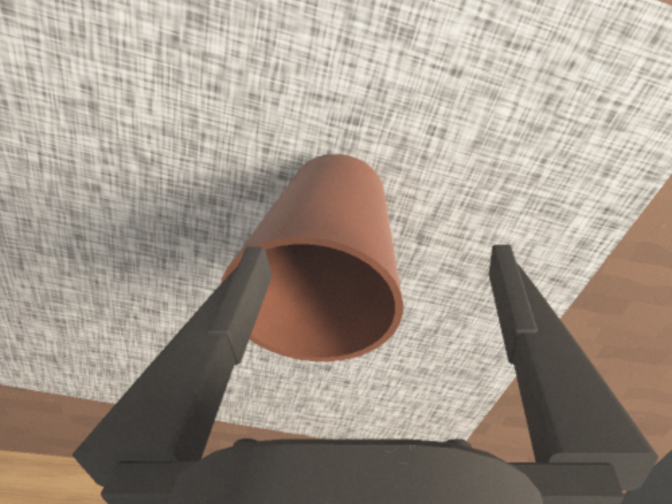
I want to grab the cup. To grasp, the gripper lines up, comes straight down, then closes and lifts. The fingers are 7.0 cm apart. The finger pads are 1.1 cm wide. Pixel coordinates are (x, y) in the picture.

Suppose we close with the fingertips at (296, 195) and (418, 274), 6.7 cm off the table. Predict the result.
It slips out as the fingers close.
